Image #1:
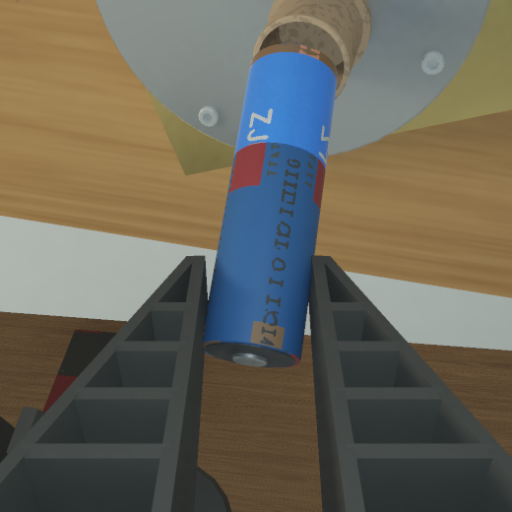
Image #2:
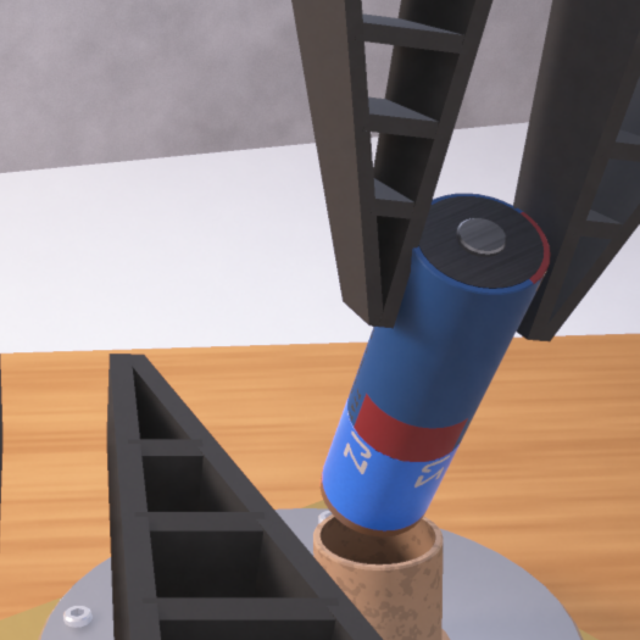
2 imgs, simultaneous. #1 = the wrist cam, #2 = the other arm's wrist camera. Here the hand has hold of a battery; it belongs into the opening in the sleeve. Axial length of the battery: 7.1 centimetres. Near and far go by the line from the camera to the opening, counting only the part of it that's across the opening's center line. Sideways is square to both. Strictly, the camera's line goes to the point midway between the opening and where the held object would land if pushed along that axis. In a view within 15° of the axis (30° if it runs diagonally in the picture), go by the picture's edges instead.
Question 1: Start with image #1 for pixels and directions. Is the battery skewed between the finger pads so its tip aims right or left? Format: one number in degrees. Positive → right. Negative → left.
8
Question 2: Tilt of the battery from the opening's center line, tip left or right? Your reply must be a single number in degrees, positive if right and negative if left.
-15
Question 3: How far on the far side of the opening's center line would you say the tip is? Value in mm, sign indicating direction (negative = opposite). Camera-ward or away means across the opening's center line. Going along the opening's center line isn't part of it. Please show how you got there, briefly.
Image #1: tip at (294, 71), opening at (300, 66)
Image #2: tip at (373, 491), opening at (377, 535)
Let g be the gap along the axis, d the offset away from image #1's camera, and s the offset to the right in image #1
s ≈ -0.8 mm
In image #1 it looks 1.7 mm out along the axis: 0.42 g + 0.91 d = 1.7
In image #2 it looks 8.5 mm out along the axis: 0.86 g - 0.5 d - 0.03 s = 8.5
Solving: g = 8.6 mm, d = -2.1 mm
Answer: -2.1
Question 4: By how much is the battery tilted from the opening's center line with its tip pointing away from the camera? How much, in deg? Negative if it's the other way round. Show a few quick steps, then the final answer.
Tip at (294, 71)
50 mm back along its center line: (263, 266)
If it were straight, that would be at (239, 179)
The difference has a component of 87.7 px away from the camera
At about 3.96 px/mm, that's 87.7 / 3.96 = 22.1 mm
Its rear end leans asin(22.1 / 50) = 26° that way, so its tip points towards the camera
Answer: -26
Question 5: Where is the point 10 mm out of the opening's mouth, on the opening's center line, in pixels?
(292, 82)
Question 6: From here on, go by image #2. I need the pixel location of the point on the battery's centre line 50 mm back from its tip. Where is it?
(443, 326)
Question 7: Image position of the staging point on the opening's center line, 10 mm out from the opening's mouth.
(376, 490)
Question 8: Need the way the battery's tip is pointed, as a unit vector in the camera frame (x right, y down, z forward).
[-0.02, 0.59, 0.81]
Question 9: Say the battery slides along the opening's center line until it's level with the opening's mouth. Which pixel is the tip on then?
(374, 529)
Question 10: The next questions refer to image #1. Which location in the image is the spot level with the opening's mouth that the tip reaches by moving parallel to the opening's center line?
(301, 57)
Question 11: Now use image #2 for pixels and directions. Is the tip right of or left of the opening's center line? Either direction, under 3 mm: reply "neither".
neither
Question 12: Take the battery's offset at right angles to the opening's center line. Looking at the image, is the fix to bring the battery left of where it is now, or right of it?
The fix is to bring it right.
